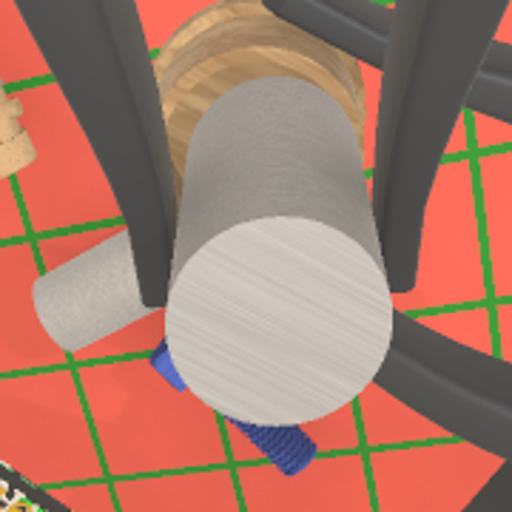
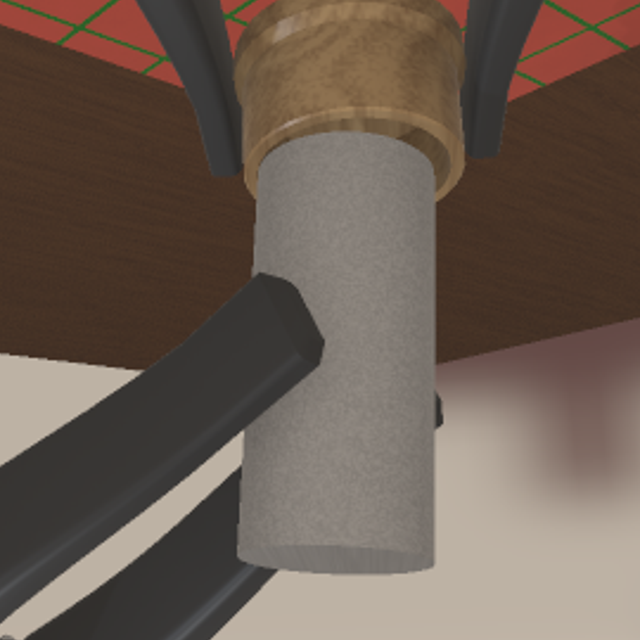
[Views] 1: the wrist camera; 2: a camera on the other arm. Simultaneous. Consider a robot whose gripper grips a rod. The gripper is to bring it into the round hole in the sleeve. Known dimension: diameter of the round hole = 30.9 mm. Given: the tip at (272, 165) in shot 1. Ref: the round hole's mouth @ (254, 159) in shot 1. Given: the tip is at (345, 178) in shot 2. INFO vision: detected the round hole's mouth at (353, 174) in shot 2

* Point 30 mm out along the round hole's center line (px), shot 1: (255, 243)
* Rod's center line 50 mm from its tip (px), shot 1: (276, 293)
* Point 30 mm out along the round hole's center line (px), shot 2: (362, 347)
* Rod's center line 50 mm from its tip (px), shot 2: (337, 490)
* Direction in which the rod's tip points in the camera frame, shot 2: [0.05, -0.95, 0.31]
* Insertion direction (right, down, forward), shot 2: [-0.01, -0.93, 0.36]
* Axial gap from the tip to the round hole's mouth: 2 mm
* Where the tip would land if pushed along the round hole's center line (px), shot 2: (345, 166)
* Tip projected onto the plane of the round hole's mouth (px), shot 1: (272, 160)

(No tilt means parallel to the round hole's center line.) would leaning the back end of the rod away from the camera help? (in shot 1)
yes

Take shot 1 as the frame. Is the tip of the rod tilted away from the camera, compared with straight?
Yes

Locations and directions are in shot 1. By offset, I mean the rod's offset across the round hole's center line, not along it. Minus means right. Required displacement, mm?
3 mm

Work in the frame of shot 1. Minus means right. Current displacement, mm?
-3 mm
